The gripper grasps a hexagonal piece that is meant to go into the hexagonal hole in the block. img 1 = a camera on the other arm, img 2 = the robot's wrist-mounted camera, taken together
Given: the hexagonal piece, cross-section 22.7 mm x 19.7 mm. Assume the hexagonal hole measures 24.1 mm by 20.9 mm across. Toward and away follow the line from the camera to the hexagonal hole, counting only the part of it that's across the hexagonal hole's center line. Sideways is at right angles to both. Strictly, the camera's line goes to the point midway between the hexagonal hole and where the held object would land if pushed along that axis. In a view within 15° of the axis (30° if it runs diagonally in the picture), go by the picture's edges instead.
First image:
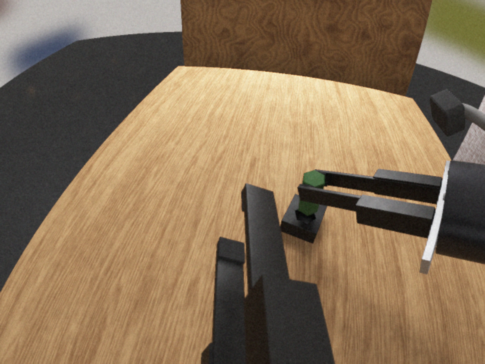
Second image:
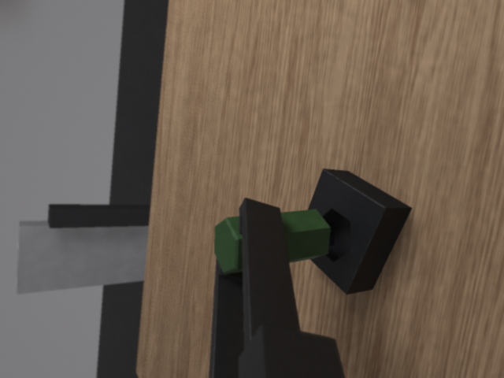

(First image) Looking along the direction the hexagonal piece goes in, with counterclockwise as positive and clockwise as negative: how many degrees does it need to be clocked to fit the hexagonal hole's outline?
13.4°
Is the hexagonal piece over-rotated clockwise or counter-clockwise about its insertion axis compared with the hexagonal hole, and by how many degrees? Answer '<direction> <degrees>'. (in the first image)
clockwise 13.4
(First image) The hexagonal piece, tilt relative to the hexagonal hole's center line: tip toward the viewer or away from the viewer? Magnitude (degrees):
away, 5.4°
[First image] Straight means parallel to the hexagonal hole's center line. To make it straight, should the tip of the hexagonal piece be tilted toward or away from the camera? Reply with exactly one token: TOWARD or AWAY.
TOWARD
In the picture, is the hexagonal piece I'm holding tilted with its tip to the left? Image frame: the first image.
No
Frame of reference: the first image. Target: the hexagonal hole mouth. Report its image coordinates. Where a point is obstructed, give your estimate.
(305, 214)
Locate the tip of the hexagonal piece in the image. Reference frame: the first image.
(307, 207)
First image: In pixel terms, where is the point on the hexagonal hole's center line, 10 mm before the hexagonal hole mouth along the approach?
(307, 208)
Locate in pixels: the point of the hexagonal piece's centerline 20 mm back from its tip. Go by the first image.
(310, 194)
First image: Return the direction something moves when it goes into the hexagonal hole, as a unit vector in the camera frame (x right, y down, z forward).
[-0.03, 0.71, 0.70]
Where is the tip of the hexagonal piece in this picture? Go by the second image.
(315, 234)
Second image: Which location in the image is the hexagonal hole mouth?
(332, 235)
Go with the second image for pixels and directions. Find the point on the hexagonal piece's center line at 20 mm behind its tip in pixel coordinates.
(277, 239)
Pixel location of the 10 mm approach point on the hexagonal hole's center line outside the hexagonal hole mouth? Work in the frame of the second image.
(316, 235)
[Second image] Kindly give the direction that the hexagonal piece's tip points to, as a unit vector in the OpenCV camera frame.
[0.87, -0.04, 0.50]
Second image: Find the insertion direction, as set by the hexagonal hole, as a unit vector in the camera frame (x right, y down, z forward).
[0.83, 0.03, 0.55]
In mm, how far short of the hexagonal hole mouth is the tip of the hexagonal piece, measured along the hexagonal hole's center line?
11.2 mm
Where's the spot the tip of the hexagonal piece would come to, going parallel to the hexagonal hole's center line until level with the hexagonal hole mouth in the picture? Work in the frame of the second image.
(333, 233)
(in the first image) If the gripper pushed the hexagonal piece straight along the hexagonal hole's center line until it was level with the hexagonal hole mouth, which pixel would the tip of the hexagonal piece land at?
(305, 214)
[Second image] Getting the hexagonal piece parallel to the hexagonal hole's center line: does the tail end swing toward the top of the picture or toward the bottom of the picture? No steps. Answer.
up
